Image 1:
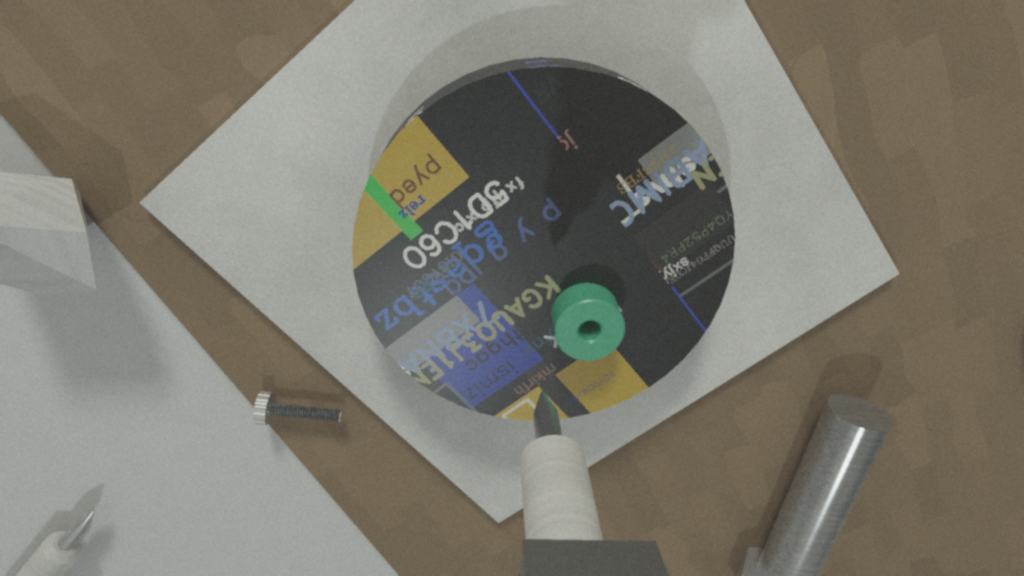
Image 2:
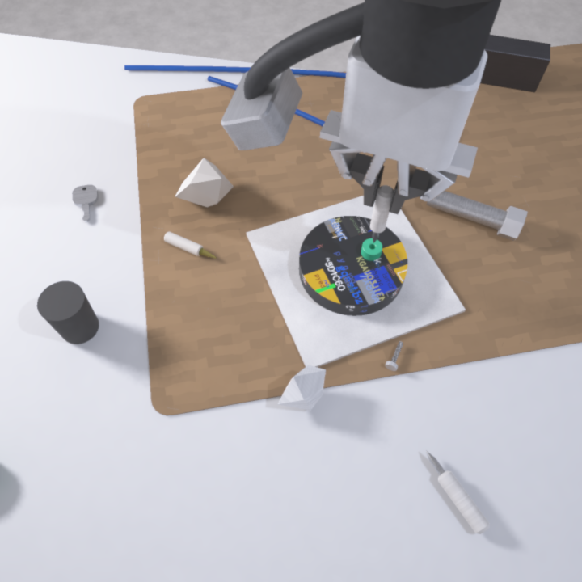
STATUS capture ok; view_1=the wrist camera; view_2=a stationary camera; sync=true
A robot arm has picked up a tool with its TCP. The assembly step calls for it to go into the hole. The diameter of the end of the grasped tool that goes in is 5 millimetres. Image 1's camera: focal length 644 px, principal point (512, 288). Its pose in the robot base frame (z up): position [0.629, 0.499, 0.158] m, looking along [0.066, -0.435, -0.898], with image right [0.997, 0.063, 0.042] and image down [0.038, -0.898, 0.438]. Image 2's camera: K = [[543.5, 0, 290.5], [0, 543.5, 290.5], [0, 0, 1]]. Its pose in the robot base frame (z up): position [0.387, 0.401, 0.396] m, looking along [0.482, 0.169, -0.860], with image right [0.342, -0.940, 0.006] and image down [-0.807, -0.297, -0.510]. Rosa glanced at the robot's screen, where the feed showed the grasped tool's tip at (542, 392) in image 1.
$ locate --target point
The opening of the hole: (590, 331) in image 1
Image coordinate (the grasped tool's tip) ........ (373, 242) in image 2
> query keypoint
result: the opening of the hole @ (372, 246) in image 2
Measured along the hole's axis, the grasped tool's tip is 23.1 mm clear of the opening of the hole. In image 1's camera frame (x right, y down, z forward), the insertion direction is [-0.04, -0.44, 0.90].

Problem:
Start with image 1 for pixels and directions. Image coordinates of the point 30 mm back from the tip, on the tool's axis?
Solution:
(558, 500)
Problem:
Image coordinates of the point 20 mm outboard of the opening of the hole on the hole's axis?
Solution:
(604, 379)
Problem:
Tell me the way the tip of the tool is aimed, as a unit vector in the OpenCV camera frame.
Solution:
[-0.04, -0.44, 0.90]
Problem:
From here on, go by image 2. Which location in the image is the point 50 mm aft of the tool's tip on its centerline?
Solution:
(383, 201)
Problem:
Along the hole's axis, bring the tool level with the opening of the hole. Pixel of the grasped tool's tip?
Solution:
(370, 259)
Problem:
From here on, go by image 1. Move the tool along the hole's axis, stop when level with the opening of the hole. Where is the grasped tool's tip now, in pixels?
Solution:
(534, 335)
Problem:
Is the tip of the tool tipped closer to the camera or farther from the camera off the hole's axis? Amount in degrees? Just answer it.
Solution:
0°
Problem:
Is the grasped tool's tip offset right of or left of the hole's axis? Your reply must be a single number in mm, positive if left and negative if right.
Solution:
13.1
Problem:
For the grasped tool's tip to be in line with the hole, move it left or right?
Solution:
right
